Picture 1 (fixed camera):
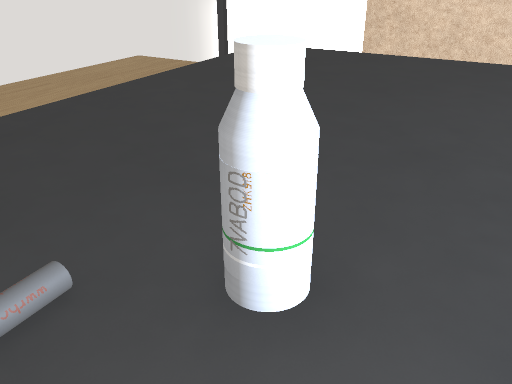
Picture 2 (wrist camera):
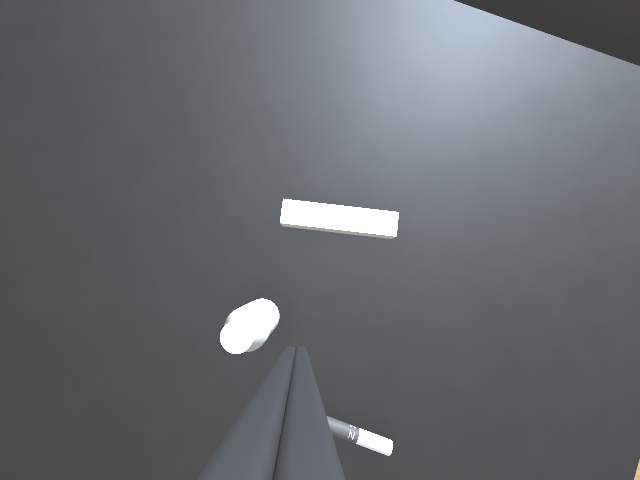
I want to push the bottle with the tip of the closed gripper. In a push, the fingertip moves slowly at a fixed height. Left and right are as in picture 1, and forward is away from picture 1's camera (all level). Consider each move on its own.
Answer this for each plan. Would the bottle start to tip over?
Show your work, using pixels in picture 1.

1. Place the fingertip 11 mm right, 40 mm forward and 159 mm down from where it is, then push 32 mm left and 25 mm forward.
Center of mass: [268, 191]
Path: [345, 76] to [253, 63]
The push is 108 mm up, and the edge of the base is 21 mm past the center of mass.
Tipping takes table friction over about 0.2, and most tables have more.
Answer: Yes

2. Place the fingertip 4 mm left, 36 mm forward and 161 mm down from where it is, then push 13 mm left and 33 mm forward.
Center of mass: [268, 191]
Path: [305, 85] to [264, 66]
The push is 106 mm up, and the edge of the base is 21 mm past the center of mass.
Tipping takes table friction over about 0.2, and most tables have more.
Answer: Yes
